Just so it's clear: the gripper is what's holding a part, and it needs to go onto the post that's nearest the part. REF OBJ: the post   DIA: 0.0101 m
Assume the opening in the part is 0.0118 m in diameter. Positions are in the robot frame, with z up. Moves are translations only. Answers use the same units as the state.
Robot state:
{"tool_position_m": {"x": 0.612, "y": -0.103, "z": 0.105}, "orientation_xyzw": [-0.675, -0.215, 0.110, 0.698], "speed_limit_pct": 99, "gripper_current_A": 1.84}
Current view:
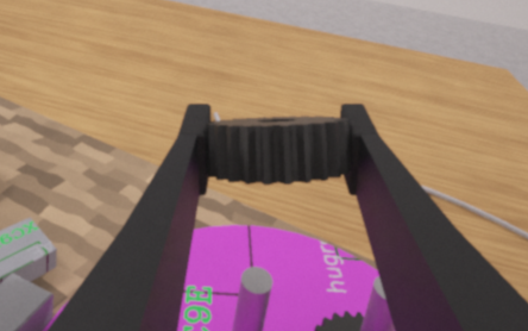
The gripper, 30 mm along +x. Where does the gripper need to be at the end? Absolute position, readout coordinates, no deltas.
{"x": 0.642, "y": -0.103, "z": 0.105}

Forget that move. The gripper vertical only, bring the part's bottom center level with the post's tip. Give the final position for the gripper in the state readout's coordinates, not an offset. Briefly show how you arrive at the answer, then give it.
Now at {"x": 0.612, "y": -0.103, "z": 0.105}
Move by {"x": 0.000, "y": 0.000, "z": -0.042}
x: 0.612 + 0.000 = 0.612
y: -0.103 + 0.000 = -0.103
z: 0.105 - 0.042 = 0.063
Answer: {"x": 0.612, "y": -0.103, "z": 0.063}
